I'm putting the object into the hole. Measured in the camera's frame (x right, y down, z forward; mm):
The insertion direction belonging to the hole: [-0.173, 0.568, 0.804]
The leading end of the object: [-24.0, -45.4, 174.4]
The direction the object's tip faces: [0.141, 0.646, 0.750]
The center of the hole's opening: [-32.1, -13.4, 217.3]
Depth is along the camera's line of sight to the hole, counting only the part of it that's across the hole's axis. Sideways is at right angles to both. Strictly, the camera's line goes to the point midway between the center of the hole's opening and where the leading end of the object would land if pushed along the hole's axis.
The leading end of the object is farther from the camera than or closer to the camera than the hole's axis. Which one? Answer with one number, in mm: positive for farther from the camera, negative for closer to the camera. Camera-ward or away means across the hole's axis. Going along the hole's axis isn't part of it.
1.4
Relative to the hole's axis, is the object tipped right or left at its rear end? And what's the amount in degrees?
Left, 18°
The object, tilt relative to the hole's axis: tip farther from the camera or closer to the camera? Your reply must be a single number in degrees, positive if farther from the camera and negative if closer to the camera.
-6
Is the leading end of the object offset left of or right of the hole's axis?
Left
